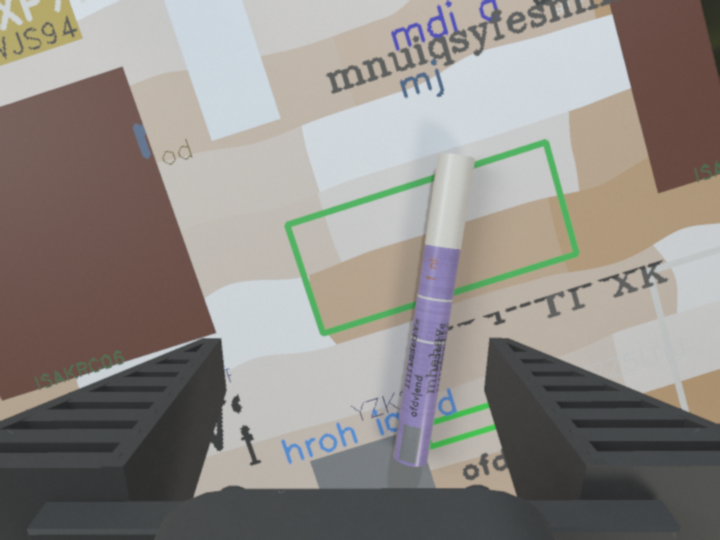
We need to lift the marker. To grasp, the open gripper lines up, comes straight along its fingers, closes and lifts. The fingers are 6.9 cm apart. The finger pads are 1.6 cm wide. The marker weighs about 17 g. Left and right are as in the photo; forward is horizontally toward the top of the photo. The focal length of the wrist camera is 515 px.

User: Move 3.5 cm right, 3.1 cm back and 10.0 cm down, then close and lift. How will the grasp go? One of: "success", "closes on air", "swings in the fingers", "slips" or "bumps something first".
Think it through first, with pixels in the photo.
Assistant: Open fingertips: (356, 368) and (505, 368)
Their height above the table: 0.6 cm
Way in: clear.
The fingers overlap it by 1.2 cm from their tips.
Width at the pads: 1.6 cm
Once gripped, the pads press on it head-on.
Weight: about 17 g
Center of mass: (432, 311)
The pads can hold that.
Answer: success
